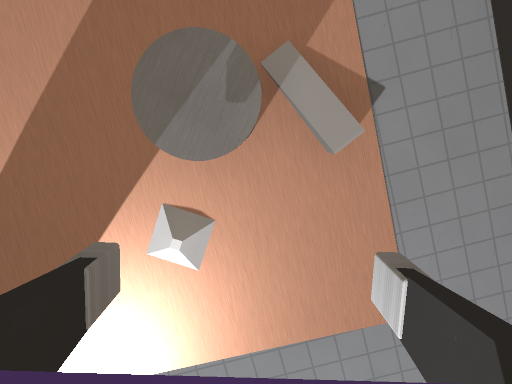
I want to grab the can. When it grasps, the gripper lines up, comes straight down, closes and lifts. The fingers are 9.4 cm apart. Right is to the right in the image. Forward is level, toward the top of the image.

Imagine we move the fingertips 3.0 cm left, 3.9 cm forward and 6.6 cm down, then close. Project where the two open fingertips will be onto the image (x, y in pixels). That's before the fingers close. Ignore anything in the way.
[103, 153] and [281, 160]

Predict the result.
It slips out as the fingers close.
